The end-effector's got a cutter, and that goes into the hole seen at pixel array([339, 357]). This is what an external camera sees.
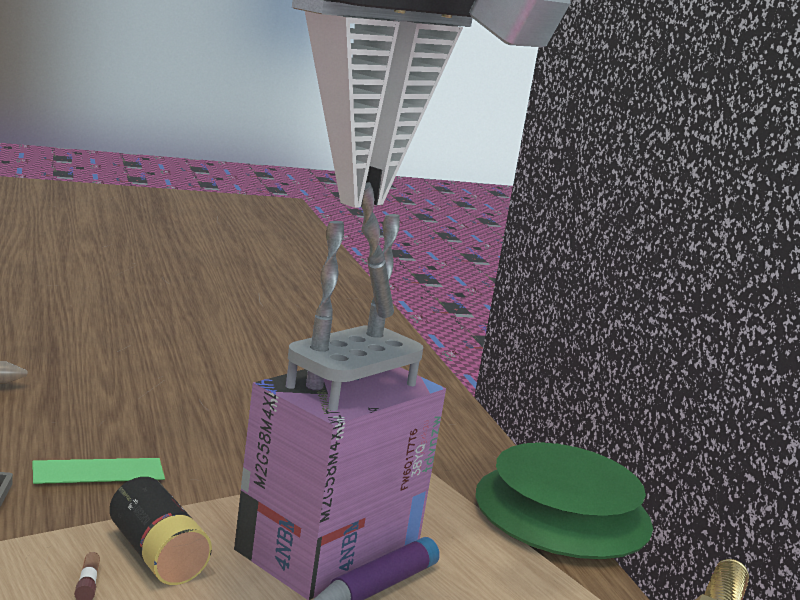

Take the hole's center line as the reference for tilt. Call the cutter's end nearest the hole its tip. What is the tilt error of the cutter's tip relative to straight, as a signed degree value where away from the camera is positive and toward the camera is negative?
+32°

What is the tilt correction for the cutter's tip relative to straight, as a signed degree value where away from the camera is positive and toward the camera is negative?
-32°

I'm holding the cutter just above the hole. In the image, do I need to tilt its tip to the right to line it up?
No

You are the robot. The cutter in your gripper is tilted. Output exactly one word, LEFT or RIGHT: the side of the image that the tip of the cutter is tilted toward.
RIGHT

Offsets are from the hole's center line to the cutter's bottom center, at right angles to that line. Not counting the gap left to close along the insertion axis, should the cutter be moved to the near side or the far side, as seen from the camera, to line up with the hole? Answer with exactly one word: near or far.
near

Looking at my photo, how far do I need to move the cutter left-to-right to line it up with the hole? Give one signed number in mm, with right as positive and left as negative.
-21.1 mm

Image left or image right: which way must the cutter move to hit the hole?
Image left

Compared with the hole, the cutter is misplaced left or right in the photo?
Right
